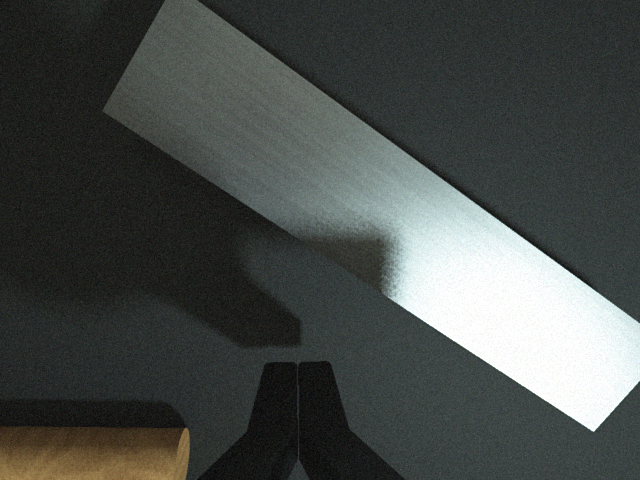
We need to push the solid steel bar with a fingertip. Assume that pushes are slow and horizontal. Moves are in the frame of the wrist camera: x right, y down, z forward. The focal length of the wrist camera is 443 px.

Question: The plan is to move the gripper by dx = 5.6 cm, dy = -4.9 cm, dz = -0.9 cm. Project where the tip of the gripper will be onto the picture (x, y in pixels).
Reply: (502, 207)

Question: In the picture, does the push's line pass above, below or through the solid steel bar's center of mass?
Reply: Below it

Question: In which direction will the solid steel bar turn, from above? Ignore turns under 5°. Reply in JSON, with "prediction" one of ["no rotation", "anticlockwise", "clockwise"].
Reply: {"prediction": "anticlockwise"}

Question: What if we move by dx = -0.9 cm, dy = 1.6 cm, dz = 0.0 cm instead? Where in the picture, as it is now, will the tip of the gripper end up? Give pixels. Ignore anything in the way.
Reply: (265, 430)

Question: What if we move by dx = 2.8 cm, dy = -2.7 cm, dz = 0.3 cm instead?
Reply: (392, 284)

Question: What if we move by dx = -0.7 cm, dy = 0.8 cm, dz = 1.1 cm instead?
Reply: (276, 391)
